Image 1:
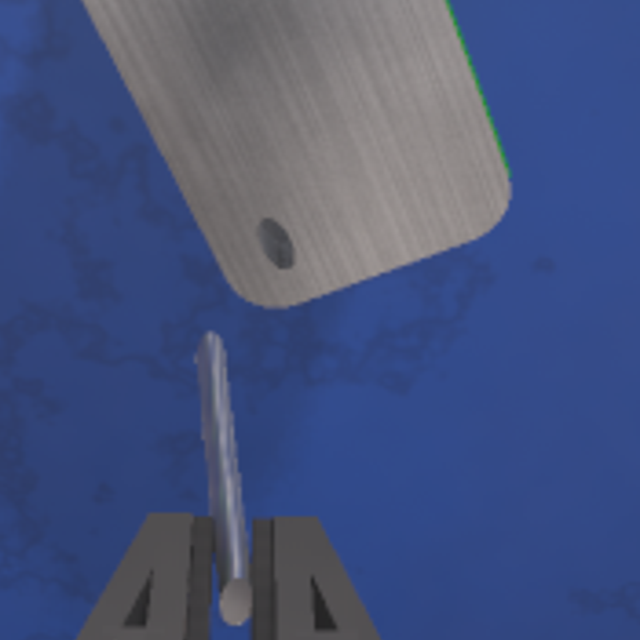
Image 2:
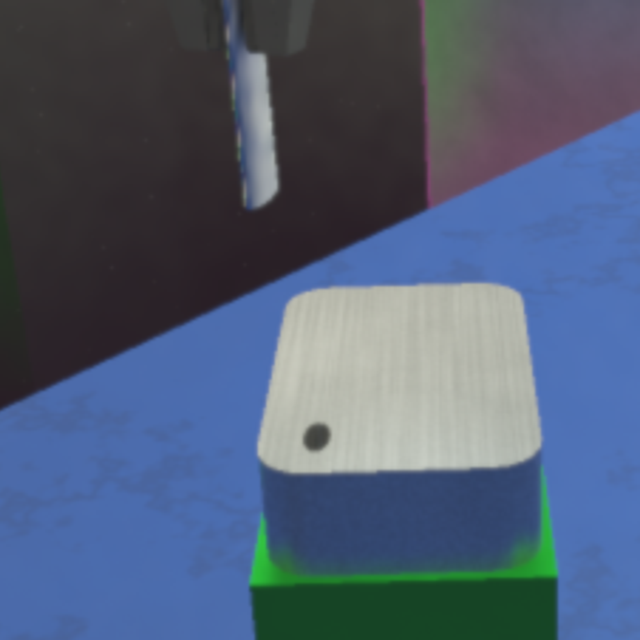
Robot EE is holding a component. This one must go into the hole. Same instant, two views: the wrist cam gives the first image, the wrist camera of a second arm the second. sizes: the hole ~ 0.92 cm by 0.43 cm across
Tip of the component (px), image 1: (210, 357)
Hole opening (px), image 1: (276, 244)
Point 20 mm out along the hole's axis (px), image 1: (282, 315)
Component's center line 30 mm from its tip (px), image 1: (232, 565)
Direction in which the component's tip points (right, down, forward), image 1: [-0.09, -0.71, 0.70]
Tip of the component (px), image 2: (261, 195)
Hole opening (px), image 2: (316, 437)
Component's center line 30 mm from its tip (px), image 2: (241, 10)
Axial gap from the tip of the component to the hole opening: 37.2 mm
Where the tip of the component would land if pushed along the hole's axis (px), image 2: (280, 413)
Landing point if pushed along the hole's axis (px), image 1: (213, 215)
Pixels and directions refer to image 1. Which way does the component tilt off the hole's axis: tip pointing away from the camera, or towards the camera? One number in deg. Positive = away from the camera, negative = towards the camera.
-10
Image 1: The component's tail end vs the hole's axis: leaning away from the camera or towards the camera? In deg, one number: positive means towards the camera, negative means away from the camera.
-10
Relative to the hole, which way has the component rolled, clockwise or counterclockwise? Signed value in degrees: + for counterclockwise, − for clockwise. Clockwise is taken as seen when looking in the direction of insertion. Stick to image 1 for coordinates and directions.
-25
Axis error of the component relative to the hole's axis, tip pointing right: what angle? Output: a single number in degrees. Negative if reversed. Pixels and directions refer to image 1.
-4
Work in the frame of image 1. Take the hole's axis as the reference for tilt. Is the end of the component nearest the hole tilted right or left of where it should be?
left
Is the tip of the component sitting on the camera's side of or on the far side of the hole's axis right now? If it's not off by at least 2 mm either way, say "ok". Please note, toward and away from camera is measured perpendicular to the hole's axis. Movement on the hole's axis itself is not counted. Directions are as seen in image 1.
Camera's side
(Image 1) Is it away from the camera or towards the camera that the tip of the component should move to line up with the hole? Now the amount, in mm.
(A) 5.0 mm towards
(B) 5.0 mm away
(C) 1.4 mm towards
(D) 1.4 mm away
B
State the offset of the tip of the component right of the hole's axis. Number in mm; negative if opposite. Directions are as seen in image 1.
-8.9
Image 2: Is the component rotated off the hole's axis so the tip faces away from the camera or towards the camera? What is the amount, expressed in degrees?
Away, 11°
